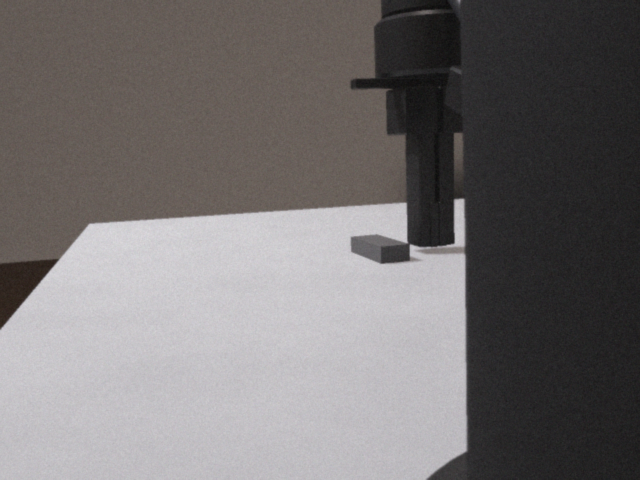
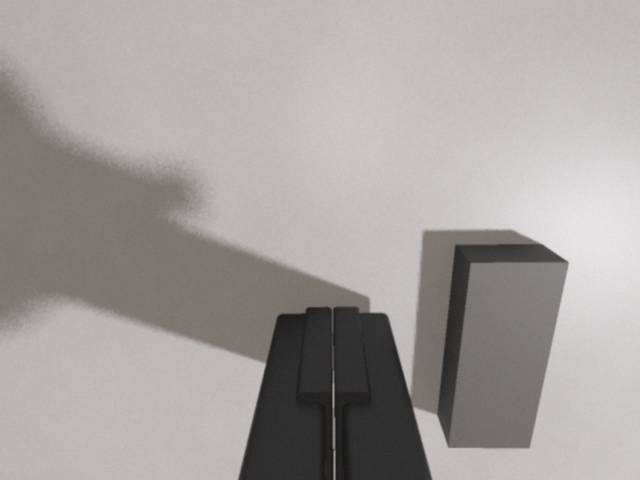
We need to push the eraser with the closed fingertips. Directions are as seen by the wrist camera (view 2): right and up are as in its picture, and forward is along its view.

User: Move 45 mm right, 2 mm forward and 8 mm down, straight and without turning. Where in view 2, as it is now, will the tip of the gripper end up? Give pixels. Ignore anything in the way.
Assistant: [511, 379]

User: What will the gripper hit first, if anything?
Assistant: The eraser
